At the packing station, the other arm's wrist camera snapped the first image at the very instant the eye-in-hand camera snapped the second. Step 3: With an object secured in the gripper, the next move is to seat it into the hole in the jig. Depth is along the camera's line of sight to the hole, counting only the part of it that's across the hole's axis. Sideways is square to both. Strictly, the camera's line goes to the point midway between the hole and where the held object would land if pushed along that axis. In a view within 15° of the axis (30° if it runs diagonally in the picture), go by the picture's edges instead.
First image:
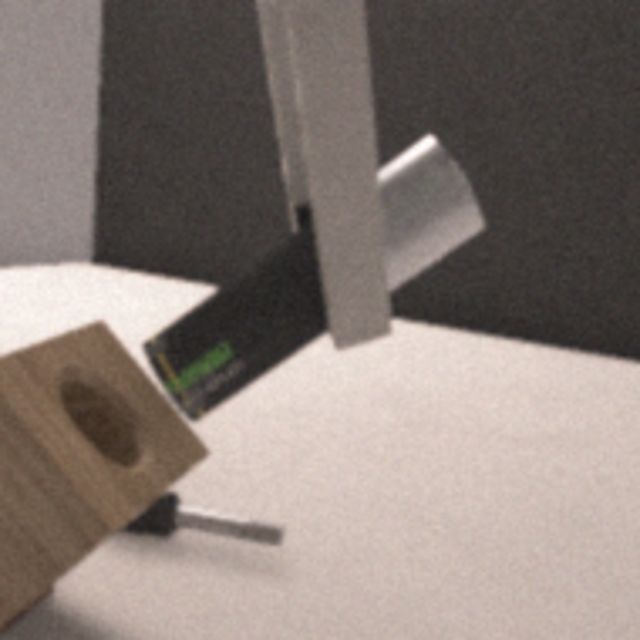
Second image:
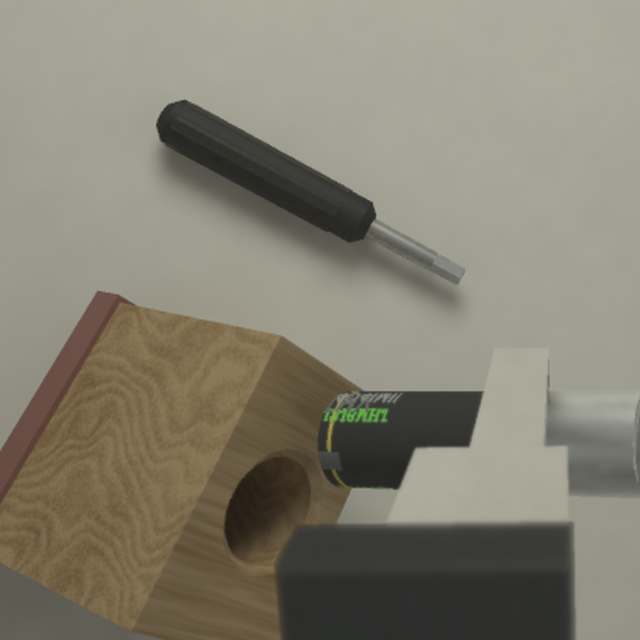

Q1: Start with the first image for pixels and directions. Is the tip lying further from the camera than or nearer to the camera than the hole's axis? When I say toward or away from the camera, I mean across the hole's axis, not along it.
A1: further

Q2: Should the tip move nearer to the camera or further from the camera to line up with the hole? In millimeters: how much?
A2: nearer, 19.0 mm

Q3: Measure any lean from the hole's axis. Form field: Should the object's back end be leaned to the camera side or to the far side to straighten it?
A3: The back end should be leaned 13° to the camera side.

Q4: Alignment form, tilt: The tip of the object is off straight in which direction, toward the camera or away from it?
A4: The tip is off straight by 13° toward the camera.

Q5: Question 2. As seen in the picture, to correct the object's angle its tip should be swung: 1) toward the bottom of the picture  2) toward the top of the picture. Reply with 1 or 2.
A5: 1
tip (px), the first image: (168, 383)
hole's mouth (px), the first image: (106, 418)
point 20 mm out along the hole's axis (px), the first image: (173, 356)
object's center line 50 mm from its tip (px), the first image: (368, 243)
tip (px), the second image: (344, 439)
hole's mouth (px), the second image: (276, 512)
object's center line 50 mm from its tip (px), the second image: (554, 442)
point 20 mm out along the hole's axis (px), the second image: (341, 535)
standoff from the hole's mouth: 7.8 mm
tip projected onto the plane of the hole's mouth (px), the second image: (319, 432)
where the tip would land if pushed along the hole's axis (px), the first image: (143, 406)
